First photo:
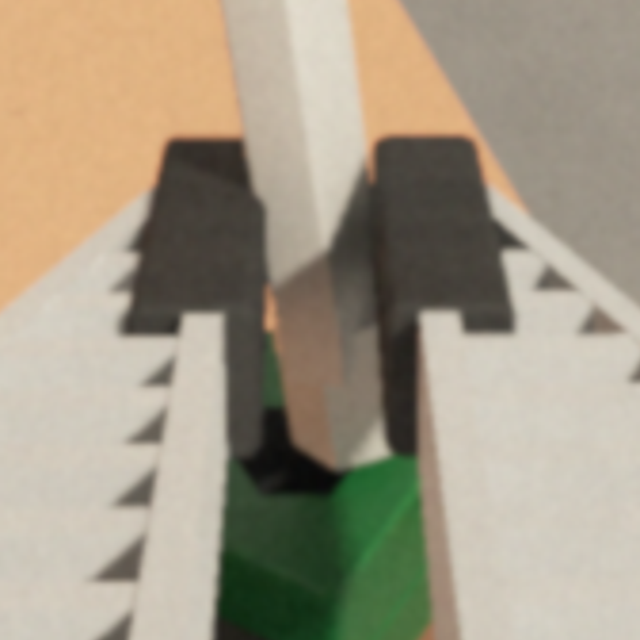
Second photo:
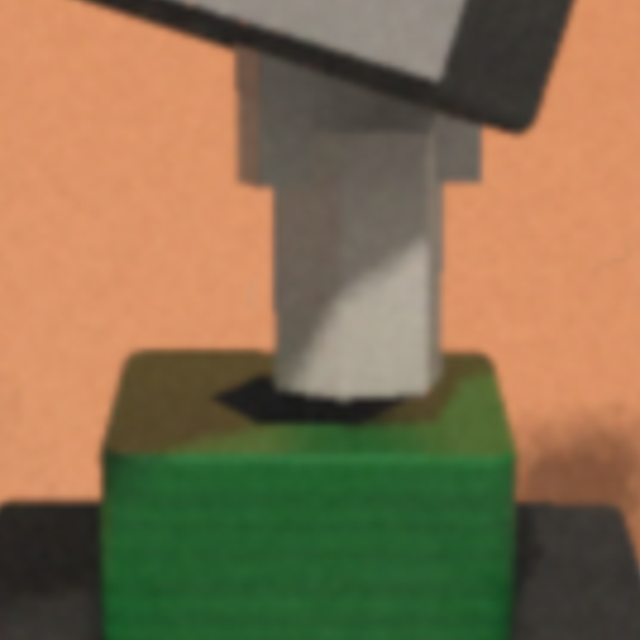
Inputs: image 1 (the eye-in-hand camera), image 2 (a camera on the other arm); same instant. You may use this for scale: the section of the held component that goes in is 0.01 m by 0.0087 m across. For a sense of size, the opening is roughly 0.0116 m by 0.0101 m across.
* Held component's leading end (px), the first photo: [351, 429]
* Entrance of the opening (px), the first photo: [298, 450]
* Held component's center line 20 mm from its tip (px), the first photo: [323, 245]
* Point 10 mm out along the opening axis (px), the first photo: [296, 367]
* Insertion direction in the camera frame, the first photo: [-0.02, 0.75, 0.66]
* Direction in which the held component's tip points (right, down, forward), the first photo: [0.10, 0.79, 0.61]
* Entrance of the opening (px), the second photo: [309, 398]
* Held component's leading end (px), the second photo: [358, 384]
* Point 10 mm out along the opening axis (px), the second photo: [310, 229]
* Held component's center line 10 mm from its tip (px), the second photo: [359, 206]
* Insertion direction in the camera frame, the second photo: [-0.01, 0.94, 0.35]
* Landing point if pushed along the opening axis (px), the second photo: [358, 417]
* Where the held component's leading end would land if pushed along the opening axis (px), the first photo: [351, 444]
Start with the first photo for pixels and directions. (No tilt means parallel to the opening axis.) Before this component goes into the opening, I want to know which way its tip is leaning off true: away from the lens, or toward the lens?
Toward the lens
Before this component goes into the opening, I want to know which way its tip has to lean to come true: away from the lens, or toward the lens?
Away from the lens
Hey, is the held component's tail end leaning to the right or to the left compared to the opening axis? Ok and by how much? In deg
7° left
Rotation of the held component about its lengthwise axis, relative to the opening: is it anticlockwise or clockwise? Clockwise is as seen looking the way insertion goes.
Anticlockwise
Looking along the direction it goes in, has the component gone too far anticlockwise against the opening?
Yes
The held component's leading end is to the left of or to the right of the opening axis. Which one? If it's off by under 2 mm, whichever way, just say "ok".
Right
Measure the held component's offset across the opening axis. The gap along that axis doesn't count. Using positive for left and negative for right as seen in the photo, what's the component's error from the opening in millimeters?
-4 mm
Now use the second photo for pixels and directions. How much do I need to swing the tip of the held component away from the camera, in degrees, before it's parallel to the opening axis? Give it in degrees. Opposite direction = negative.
7
